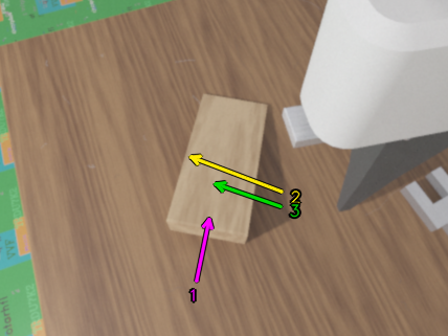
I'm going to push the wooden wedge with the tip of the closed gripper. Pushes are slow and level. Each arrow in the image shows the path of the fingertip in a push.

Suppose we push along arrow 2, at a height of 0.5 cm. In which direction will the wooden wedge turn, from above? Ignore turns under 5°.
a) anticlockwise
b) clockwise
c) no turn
a
